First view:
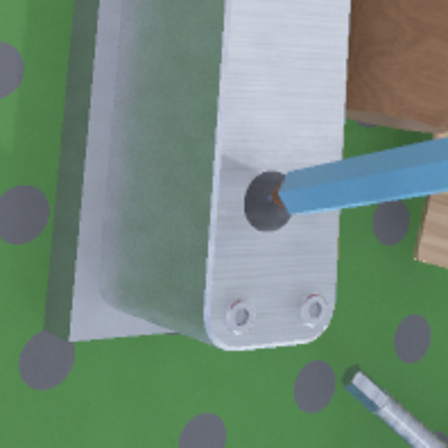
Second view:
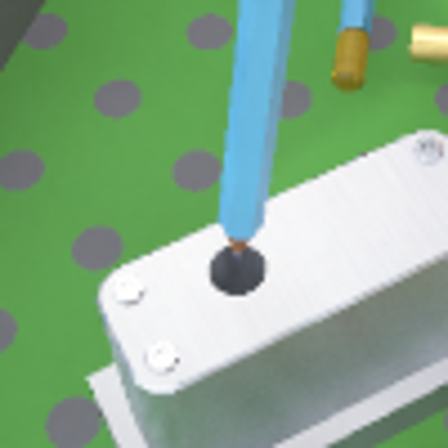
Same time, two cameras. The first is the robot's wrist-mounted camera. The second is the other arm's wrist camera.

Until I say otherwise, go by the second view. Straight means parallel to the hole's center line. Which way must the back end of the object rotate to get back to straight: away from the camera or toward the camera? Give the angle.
Toward the camera, 5°

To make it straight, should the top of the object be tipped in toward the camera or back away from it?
It should be tipped 5 degrees in toward the camera.

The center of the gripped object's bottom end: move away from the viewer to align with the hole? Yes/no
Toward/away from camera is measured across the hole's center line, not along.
No
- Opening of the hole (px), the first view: [270, 201]
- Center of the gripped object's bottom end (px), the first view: [270, 198]
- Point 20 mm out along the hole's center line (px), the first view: [339, 212]
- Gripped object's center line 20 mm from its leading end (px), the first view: [337, 185]
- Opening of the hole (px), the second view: [237, 269]
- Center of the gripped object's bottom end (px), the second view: [237, 255]
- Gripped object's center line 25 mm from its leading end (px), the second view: [248, 159]
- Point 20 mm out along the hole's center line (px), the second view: [228, 206]
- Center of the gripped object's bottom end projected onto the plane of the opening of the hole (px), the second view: [238, 262]
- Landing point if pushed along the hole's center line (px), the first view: [263, 197]
